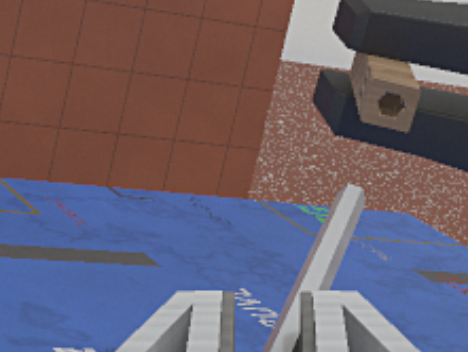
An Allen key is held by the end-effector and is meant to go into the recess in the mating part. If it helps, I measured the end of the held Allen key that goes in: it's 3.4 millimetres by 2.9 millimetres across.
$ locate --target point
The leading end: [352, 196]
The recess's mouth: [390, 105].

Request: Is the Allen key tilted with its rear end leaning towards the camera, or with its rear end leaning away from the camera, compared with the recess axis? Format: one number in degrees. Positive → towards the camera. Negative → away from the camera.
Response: +5
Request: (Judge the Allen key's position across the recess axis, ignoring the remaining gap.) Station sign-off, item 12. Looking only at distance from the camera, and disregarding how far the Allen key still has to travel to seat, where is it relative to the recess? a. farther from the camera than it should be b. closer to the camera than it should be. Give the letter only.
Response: b
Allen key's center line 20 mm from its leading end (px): [324, 258]
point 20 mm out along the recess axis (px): [406, 152]
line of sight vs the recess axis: 18°
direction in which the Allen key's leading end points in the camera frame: [0.19, -0.26, 0.94]
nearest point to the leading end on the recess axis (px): [423, 203]
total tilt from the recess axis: 12°
